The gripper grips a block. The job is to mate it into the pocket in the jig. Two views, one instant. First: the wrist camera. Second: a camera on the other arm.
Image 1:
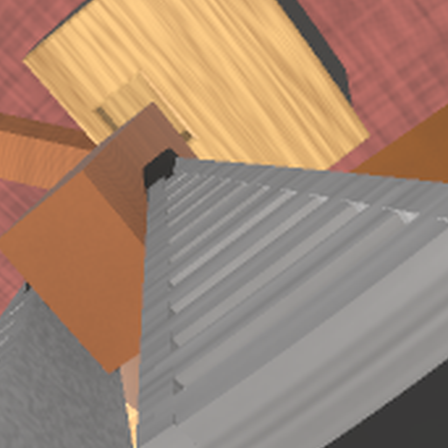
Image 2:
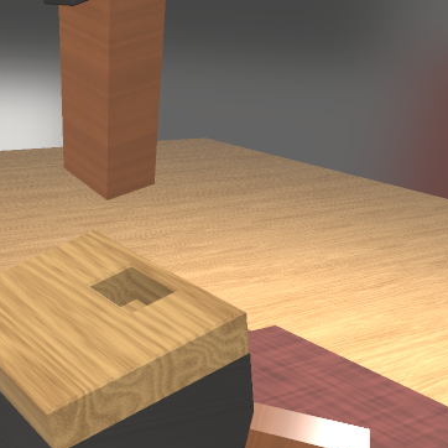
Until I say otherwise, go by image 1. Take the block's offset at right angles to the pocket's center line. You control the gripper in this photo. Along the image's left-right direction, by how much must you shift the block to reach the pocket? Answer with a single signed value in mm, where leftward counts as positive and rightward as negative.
+1 mm
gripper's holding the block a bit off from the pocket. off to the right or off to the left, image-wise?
to the right
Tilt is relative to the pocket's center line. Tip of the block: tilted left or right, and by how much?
Right by 10.4°
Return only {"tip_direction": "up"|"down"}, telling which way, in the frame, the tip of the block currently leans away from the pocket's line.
{"tip_direction": "down"}
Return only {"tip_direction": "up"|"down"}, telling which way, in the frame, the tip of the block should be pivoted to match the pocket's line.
{"tip_direction": "up"}
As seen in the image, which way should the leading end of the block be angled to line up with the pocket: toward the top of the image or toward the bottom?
top
